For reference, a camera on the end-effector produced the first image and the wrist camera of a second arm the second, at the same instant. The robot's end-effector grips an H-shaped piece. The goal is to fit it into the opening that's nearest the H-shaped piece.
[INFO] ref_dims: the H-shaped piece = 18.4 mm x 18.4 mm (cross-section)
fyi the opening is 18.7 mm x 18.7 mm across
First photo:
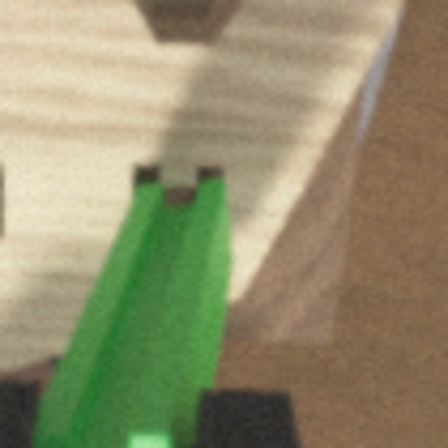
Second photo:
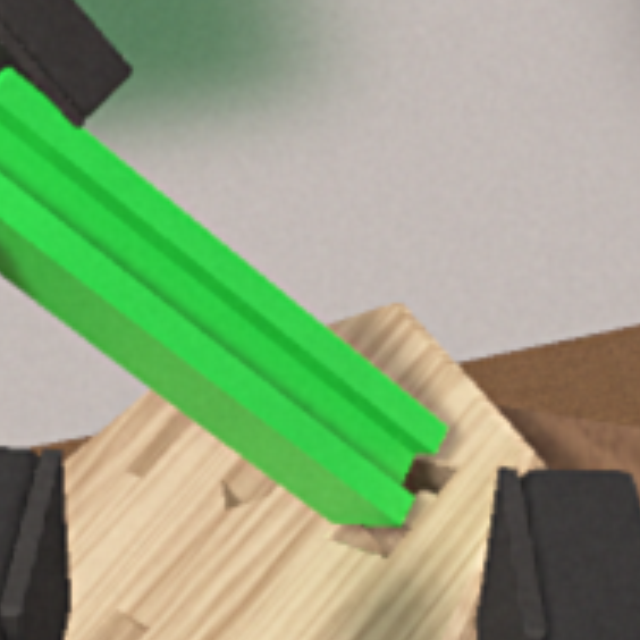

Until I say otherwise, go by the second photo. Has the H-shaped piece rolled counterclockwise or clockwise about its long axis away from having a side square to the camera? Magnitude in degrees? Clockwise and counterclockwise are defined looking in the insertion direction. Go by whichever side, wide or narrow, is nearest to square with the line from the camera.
Counterclockwise, 23 degrees
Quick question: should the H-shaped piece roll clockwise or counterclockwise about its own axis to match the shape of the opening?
Clockwise
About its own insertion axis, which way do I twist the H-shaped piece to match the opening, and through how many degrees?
Clockwise, through 10 degrees.
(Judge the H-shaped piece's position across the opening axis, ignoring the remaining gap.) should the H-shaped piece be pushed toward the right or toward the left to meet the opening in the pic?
toward the left
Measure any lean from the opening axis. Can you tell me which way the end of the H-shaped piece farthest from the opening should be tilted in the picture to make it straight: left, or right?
Right
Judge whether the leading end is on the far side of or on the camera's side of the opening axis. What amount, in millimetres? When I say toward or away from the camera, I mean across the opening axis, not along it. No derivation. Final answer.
Camera's side, 1.1 mm
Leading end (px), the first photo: [186, 222]
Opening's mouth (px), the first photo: [175, 206]
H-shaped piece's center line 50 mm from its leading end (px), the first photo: [152, 339]
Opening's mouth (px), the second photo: [391, 502]
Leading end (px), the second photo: [391, 478]
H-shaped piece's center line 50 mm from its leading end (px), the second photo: [164, 300]
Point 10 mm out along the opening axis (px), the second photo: [355, 463]
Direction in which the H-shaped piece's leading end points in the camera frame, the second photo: [0.72, 0.59, 0.36]
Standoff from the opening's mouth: 4.0 mm
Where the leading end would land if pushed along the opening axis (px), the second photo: [405, 493]
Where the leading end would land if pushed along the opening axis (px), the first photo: [185, 215]
